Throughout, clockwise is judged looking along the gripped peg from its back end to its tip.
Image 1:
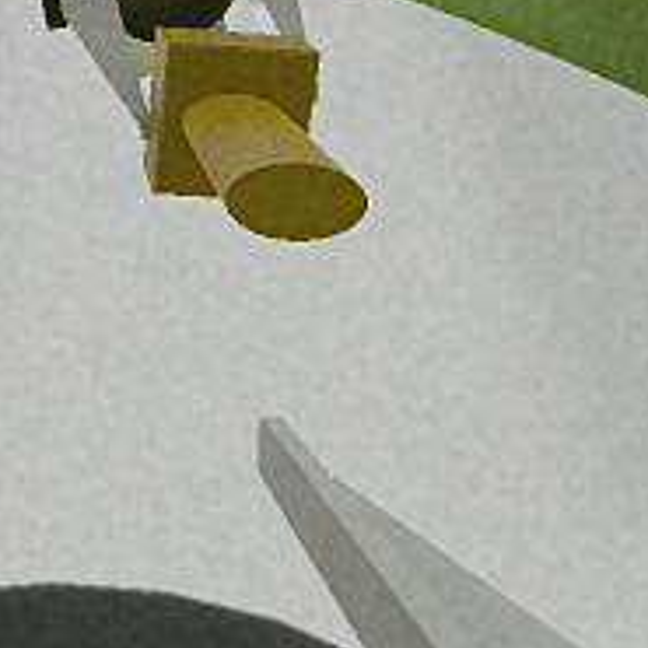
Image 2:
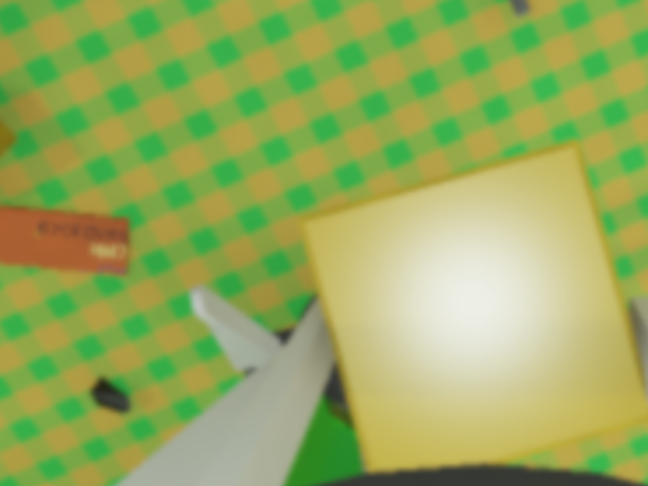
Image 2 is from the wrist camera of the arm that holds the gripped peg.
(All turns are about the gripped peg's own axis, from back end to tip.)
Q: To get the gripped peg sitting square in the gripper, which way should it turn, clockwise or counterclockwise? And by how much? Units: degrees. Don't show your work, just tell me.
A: 15.8° clockwise

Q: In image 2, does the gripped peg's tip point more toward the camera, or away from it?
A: Away
